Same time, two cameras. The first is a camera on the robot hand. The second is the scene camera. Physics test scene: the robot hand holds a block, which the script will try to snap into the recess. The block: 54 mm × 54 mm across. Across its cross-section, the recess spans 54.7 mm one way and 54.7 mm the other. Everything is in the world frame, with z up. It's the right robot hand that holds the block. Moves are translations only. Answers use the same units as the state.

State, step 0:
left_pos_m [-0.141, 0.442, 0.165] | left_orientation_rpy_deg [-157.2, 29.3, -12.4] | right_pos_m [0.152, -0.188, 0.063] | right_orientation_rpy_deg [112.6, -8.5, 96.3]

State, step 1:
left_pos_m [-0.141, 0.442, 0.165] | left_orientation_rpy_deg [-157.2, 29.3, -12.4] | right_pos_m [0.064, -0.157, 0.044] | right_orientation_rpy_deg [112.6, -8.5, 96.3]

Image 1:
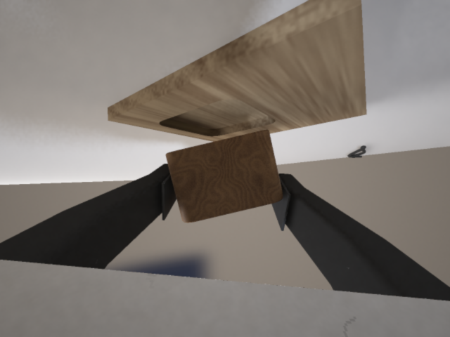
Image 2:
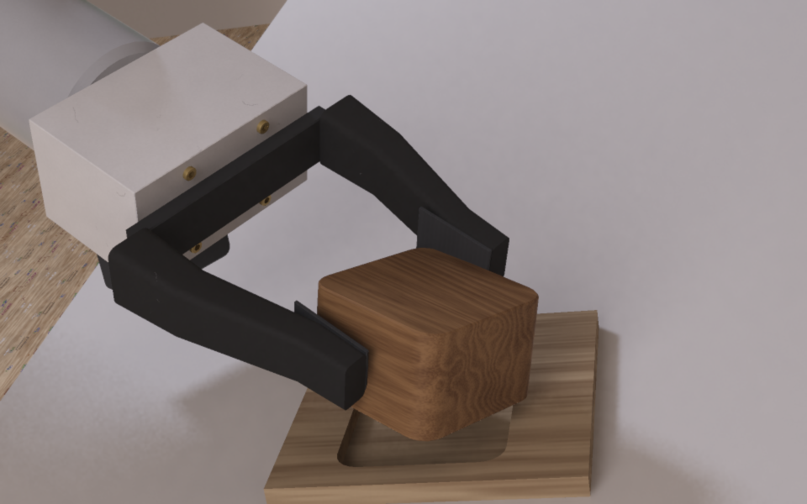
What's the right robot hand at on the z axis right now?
0.044 m
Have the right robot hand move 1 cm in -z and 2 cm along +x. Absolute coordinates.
[0.084, -0.157, 0.034]
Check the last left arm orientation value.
[-157.2, 29.3, -12.4]
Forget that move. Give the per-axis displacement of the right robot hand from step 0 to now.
[-0.088, 0.031, -0.019]
